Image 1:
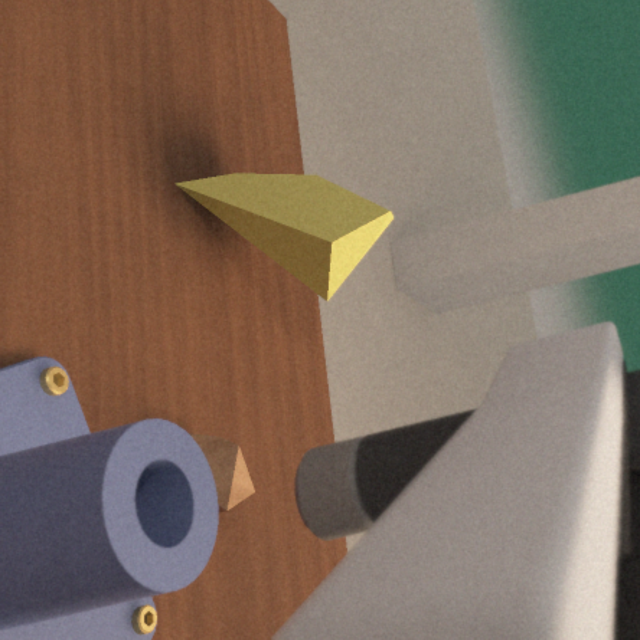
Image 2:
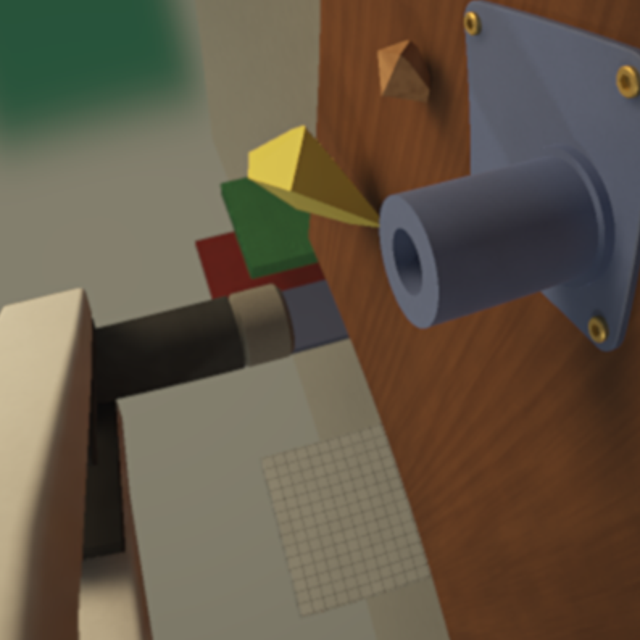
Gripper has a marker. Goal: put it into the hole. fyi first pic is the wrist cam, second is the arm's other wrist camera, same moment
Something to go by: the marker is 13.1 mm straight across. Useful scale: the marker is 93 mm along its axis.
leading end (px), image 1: x=315, y=495
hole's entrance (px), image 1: x=165, y=502
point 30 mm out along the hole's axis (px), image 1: x=348, y=459
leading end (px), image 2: x=285, y=319
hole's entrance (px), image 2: x=407, y=262
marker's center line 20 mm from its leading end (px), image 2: x=174, y=347
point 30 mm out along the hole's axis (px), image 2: x=262, y=301
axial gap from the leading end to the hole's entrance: 28.1 mm
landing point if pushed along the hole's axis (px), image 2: x=428, y=279
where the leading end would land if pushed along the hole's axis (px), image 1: x=132, y=538
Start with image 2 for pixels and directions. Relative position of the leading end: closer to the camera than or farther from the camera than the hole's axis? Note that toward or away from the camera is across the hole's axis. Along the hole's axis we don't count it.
closer
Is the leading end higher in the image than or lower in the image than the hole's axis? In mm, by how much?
4.2 mm lower
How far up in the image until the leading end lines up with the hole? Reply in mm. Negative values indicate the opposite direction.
4.2
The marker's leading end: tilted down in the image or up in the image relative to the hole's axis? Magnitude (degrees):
0 degrees
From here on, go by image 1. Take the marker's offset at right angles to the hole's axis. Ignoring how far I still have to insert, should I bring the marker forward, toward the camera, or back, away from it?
I should bring it back.
